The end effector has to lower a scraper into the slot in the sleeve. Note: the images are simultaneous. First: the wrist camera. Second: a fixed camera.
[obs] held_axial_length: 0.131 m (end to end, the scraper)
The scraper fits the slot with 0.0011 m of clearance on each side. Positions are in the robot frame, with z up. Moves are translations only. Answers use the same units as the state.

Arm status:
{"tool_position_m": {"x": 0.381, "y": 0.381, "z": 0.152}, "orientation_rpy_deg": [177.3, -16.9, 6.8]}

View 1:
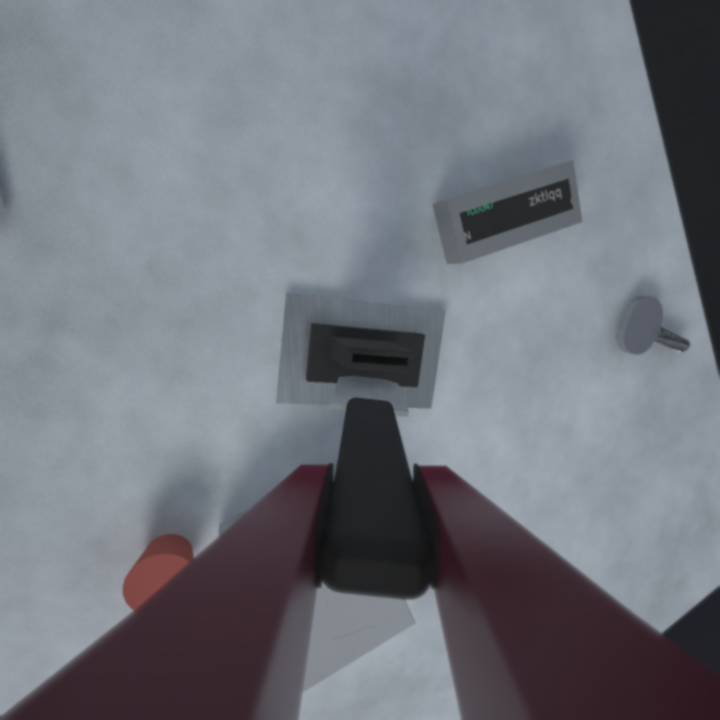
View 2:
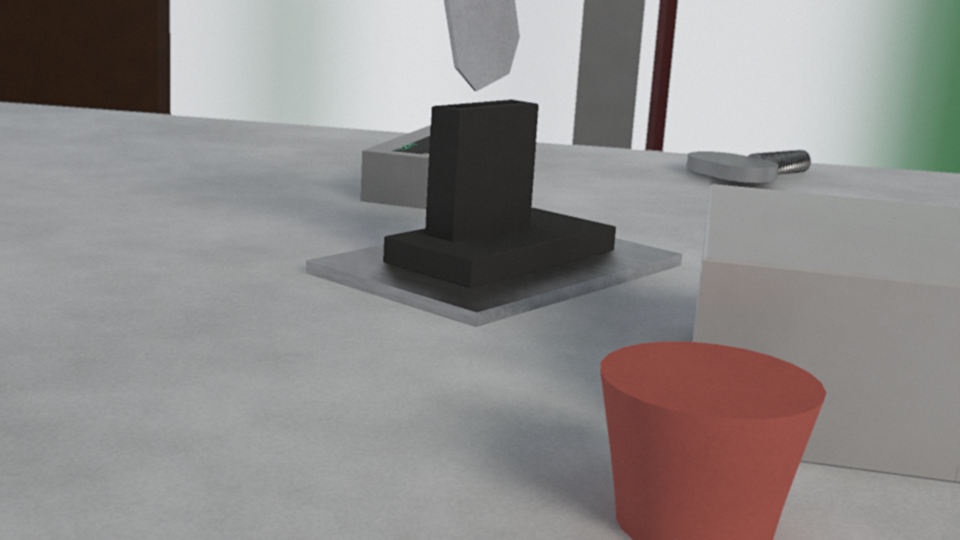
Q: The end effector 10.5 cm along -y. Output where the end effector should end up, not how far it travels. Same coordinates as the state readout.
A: {"x": 0.381, "y": 0.276, "z": 0.152}
